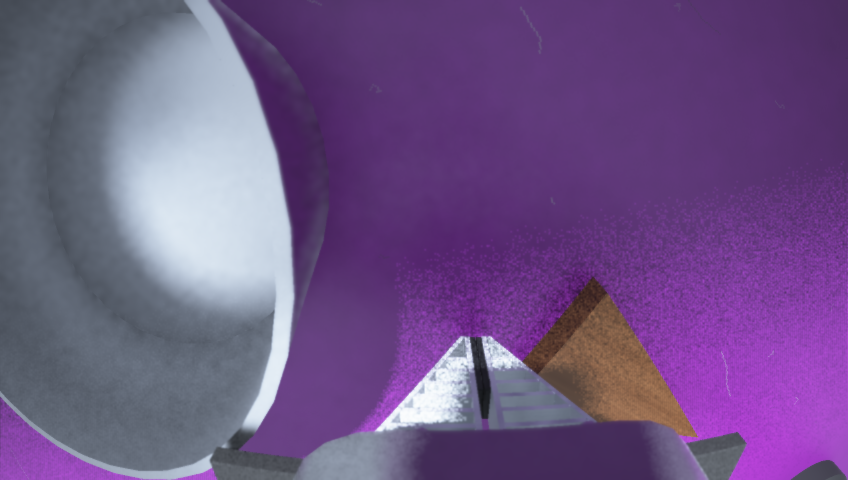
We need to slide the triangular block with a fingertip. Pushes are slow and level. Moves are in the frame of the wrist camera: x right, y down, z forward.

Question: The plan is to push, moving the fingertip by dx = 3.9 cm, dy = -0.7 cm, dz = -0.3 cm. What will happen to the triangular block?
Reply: It slides, and turns clockwise by about 20° (seen from above).

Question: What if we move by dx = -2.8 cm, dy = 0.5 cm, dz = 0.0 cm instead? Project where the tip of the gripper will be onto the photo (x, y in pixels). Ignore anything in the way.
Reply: (394, 363)

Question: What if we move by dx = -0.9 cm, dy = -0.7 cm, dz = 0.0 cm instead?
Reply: (448, 332)

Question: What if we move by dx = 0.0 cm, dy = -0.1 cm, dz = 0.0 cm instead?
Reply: (474, 349)
